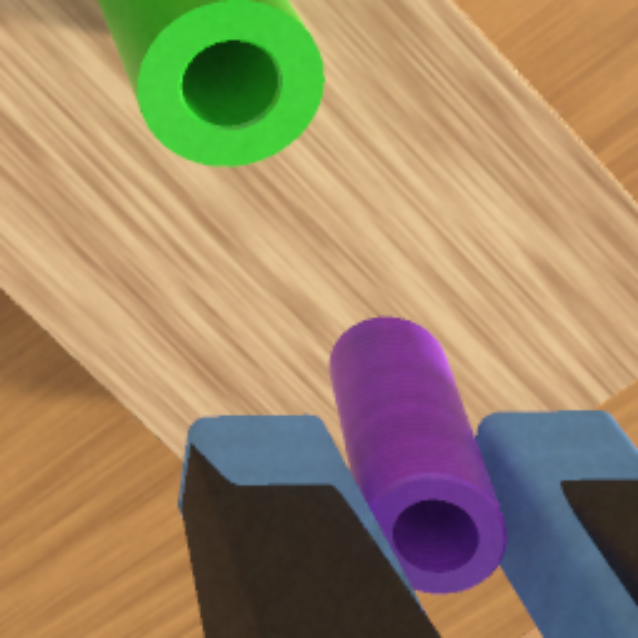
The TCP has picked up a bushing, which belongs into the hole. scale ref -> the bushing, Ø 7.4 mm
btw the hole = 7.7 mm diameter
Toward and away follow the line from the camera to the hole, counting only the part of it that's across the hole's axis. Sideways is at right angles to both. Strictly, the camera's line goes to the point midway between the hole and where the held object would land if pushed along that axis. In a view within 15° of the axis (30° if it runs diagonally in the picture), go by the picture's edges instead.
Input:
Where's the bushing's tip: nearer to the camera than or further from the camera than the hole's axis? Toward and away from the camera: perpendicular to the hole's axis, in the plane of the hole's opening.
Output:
further
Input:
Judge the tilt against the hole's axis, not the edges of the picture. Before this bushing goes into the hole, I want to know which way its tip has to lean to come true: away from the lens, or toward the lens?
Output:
Toward the lens
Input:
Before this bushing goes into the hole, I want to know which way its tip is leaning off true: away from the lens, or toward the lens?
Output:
Away from the lens
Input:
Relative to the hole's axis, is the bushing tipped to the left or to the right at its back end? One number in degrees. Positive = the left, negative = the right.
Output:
6
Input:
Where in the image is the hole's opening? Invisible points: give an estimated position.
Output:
[230, 85]
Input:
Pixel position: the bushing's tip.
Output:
[388, 368]
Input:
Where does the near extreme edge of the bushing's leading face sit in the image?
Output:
[364, 320]
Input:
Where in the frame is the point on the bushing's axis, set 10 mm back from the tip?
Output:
[410, 445]
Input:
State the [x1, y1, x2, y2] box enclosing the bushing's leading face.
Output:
[329, 316, 448, 420]
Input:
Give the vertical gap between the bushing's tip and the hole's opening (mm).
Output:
29.7 mm
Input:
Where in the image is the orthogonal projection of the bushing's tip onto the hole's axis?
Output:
[331, 282]
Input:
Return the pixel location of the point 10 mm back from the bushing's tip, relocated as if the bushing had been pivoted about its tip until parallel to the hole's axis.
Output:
[438, 465]
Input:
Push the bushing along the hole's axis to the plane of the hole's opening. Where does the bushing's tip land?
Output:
[277, 157]
